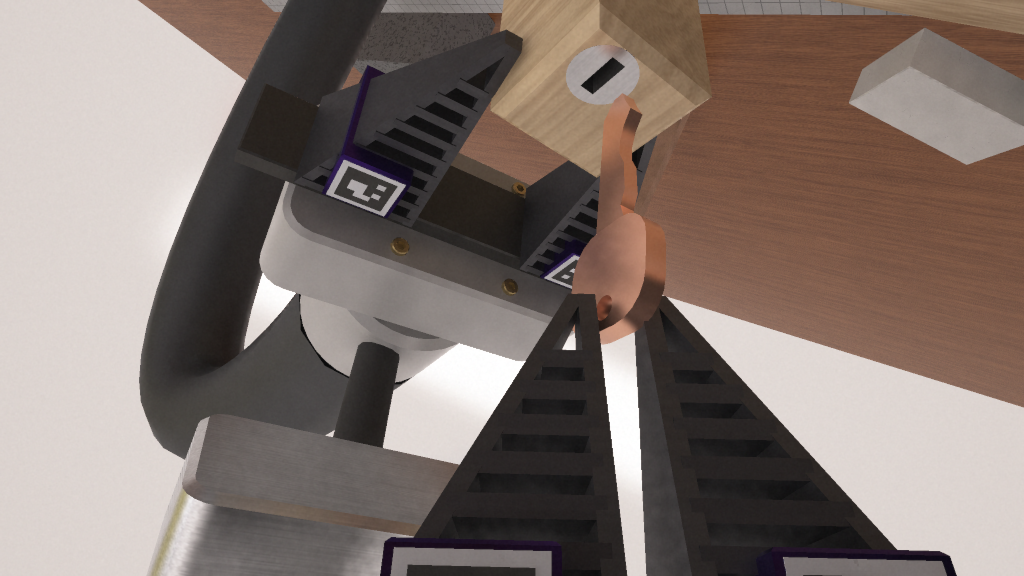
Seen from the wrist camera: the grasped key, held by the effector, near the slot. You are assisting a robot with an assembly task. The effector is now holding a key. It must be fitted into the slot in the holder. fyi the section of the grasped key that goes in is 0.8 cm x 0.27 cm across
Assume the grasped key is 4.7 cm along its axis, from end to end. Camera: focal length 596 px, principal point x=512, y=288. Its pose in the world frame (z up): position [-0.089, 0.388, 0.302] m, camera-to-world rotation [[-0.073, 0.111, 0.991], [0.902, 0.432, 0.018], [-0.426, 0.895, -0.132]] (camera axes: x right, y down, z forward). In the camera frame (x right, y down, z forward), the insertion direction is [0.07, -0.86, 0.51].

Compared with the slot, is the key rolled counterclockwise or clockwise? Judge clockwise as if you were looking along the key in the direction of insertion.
Counterclockwise

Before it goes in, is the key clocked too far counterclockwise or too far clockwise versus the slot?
counterclockwise

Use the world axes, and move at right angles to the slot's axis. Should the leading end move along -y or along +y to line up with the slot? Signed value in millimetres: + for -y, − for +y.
+3

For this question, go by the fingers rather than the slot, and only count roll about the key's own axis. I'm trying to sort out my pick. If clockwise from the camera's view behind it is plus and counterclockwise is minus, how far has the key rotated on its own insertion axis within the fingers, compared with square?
29°

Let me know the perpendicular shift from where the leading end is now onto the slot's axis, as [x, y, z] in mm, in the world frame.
[1.1, -3.3, 1.7]

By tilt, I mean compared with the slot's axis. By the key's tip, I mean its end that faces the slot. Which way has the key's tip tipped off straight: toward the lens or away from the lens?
Toward the lens, by 2°.

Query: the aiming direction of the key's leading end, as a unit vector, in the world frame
[0.36, -0.26, -0.90]

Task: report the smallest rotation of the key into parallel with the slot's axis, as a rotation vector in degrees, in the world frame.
[-3, -3, 0]

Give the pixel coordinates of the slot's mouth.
x=602, y=76

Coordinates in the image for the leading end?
x=623, y=100

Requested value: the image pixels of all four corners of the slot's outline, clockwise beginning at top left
x=580, y=85, x=612, y=56, x=625, y=66, x=592, y=94

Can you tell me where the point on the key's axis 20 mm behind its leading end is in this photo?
x=619, y=186

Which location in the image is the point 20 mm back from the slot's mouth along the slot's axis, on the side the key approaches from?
x=603, y=153

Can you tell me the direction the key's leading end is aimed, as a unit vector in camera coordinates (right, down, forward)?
[0.12, -0.88, 0.47]

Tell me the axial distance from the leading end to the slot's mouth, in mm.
7 mm

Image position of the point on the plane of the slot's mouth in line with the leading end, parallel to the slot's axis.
x=622, y=73

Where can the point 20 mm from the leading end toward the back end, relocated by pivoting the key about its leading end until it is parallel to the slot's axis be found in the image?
x=626, y=183
